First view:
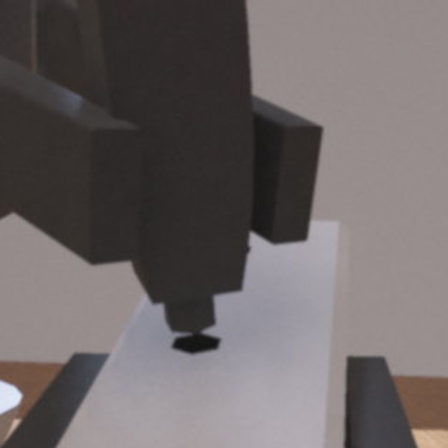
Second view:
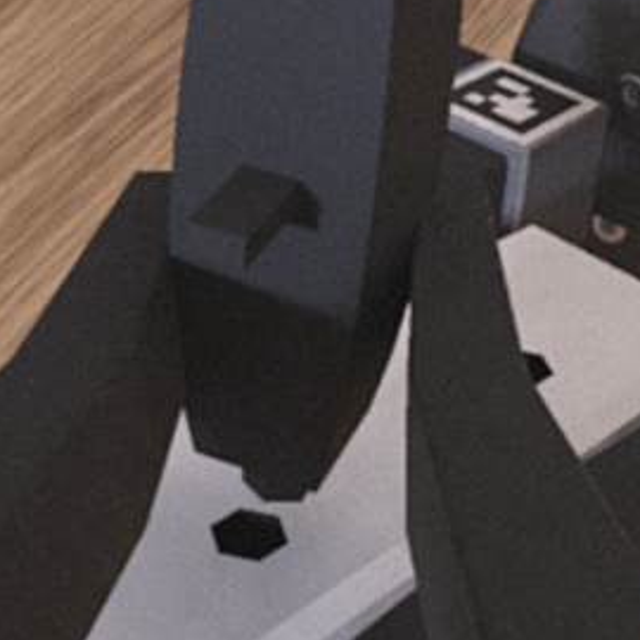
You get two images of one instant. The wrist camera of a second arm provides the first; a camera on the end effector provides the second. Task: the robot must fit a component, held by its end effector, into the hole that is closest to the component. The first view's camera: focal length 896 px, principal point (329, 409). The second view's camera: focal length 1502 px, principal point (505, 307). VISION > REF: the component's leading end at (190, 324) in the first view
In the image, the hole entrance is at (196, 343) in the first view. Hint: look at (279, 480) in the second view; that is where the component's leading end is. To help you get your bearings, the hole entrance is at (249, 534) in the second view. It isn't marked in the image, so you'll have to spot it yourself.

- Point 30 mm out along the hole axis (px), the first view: (179, 57)
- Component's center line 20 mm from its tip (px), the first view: (170, 133)
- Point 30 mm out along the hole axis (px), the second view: (271, 176)
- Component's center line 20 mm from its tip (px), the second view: (305, 255)
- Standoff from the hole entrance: 3.5 mm
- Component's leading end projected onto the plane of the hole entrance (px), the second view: (277, 516)
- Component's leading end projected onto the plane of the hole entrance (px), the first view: (192, 354)

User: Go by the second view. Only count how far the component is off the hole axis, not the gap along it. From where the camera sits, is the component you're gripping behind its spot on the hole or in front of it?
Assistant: Behind

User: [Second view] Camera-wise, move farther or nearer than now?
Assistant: Nearer

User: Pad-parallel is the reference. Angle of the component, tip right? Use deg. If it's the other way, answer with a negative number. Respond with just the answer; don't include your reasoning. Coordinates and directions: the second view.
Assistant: -7

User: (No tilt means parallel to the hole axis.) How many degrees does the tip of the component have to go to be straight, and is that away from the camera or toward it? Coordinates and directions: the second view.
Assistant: 2°, toward the camera

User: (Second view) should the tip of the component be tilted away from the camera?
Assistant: no

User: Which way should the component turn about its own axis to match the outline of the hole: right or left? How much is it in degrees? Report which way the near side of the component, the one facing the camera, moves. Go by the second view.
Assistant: 23 degrees left

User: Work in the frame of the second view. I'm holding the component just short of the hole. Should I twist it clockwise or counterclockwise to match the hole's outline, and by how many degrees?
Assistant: Clockwise, 23 degrees.
